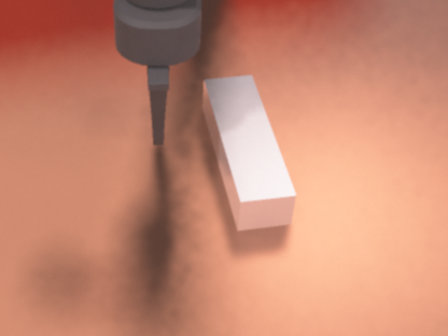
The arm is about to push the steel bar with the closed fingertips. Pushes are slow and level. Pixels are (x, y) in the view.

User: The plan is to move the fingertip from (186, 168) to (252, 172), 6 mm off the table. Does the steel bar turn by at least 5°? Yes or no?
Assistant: Yes

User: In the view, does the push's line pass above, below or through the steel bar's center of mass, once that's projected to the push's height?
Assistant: Below it

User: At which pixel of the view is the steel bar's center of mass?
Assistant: (245, 148)

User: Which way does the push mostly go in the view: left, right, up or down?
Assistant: right
